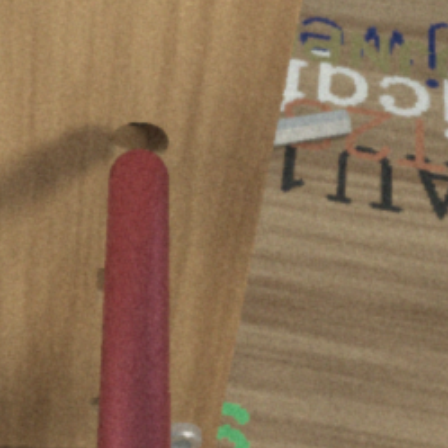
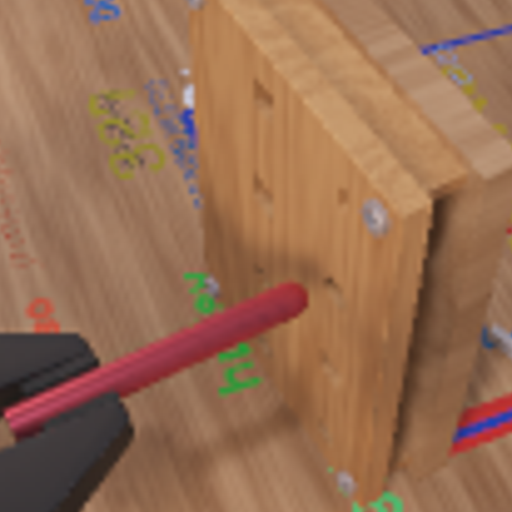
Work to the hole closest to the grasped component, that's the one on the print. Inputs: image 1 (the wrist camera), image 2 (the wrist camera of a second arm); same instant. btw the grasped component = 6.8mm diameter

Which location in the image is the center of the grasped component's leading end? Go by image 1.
(139, 157)
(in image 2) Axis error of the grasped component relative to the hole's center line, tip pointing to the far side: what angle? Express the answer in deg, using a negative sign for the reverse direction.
0
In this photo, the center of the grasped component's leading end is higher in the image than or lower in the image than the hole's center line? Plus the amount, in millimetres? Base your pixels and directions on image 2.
2.6 mm higher
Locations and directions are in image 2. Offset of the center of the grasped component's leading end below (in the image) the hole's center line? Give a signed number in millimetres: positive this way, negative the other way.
-2.6
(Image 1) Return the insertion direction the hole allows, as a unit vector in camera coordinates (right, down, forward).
[-0.01, -0.61, 0.79]
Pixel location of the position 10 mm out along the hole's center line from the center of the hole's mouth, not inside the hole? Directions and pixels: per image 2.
(290, 315)
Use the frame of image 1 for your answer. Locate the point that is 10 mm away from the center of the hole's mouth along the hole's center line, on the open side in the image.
(138, 207)
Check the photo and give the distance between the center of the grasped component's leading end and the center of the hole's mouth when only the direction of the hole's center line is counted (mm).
6.5
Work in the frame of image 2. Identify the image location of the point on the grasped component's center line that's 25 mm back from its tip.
(186, 348)
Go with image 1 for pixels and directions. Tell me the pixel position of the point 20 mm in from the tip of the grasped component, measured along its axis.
(136, 304)
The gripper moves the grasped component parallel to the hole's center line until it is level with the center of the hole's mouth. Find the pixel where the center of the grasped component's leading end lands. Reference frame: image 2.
(335, 278)
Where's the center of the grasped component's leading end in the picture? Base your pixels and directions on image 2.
(306, 292)
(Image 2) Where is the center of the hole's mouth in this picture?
(335, 293)
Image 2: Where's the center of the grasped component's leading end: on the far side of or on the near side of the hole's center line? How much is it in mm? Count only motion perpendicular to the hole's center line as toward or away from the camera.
3.8 mm to the near side
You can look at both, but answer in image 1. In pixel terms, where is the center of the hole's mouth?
(139, 142)
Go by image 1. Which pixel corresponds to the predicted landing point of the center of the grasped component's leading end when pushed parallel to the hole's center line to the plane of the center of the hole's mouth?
(139, 115)
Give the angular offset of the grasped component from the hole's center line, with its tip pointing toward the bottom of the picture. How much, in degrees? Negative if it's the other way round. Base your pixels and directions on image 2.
0
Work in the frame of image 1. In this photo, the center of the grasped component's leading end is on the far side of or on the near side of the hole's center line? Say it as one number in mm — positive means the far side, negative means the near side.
-4.6
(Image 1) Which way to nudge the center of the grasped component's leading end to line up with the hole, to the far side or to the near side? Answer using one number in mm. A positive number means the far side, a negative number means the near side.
4.6
